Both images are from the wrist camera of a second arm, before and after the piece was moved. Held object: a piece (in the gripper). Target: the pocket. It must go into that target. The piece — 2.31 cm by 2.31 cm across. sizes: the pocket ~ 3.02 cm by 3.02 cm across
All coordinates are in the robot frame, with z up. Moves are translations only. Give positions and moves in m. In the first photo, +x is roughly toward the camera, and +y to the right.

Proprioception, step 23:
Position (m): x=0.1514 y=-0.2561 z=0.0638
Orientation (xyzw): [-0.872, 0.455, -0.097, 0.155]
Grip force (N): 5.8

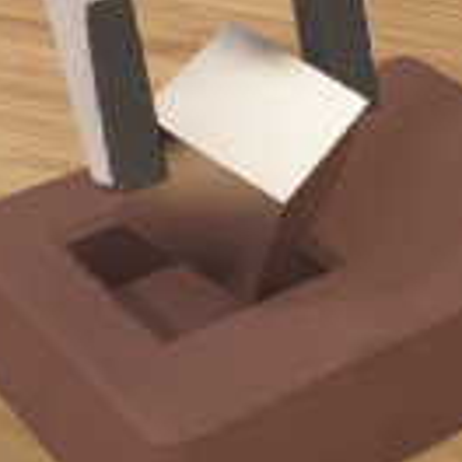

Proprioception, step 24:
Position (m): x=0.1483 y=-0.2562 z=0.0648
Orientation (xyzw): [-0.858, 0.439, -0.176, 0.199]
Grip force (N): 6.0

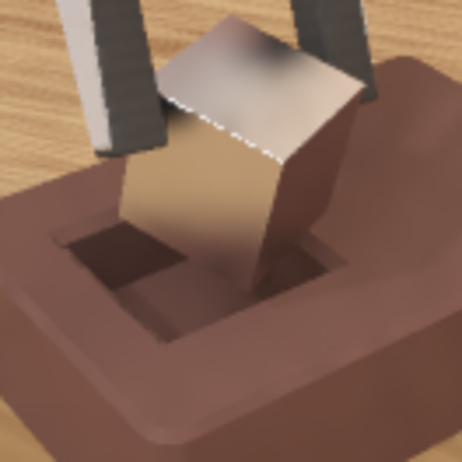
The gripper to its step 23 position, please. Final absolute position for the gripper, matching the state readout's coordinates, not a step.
x=0.1514 y=-0.2561 z=0.0638
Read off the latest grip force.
6.0 N
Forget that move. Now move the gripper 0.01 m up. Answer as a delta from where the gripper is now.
x=0.0000 y=0.0000 z=0.0100
